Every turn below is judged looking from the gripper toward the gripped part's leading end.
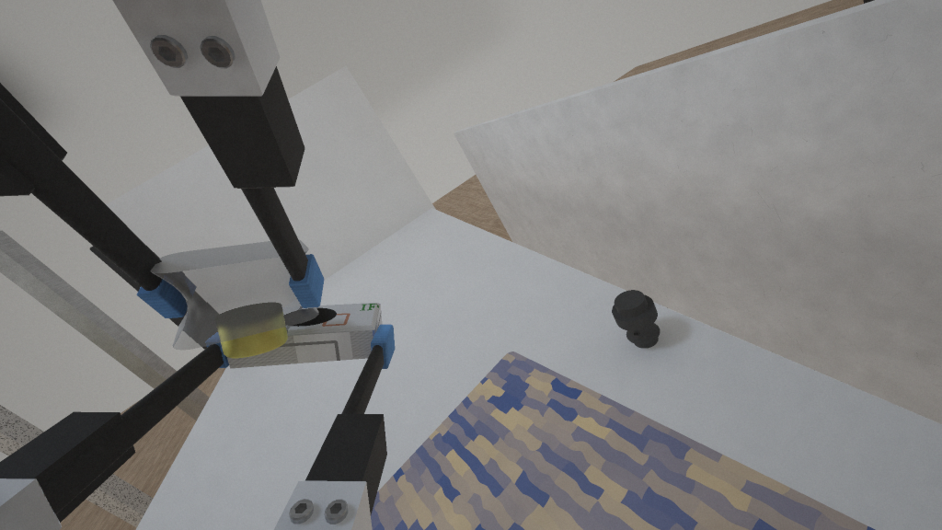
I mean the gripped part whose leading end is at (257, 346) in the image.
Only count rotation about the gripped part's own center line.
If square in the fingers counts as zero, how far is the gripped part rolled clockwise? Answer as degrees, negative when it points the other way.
-25
